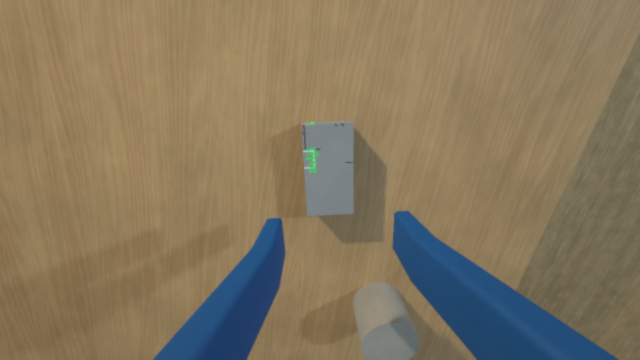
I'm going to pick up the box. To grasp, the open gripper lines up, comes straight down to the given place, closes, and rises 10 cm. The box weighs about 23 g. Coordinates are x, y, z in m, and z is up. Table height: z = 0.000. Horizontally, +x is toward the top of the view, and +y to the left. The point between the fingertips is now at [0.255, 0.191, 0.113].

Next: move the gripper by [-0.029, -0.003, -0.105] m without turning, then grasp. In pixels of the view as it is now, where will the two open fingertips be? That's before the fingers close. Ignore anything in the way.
[300, 206] and [360, 203]

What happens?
It's held firmly, and lifts cleanly.

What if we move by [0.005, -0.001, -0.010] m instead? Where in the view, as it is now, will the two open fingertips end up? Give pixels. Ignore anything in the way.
[287, 220] and [390, 214]

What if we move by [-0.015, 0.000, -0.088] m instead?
[295, 199] and [361, 196]
